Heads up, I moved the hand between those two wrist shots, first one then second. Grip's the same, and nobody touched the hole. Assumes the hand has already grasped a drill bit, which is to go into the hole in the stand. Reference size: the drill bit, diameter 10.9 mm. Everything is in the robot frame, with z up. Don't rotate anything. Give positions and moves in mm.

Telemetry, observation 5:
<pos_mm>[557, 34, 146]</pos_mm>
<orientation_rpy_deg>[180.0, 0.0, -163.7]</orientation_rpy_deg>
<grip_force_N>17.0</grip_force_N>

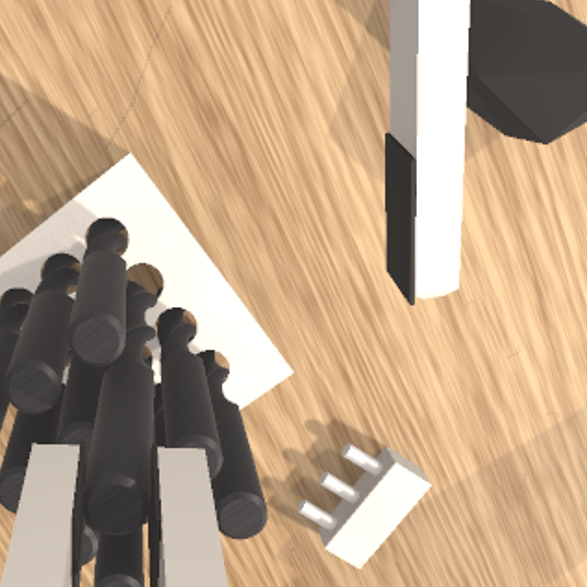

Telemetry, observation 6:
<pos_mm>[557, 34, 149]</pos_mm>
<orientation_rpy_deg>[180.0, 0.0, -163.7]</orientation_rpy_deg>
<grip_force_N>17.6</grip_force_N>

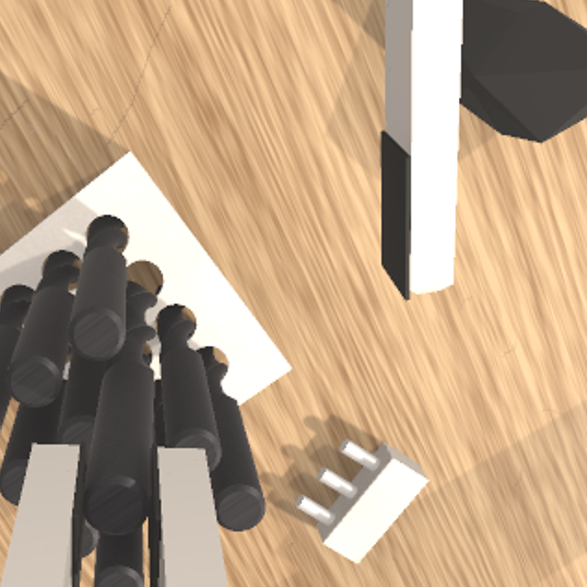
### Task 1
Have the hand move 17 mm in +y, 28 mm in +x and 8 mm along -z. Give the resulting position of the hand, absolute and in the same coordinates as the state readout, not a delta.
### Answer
[585, 51, 141]
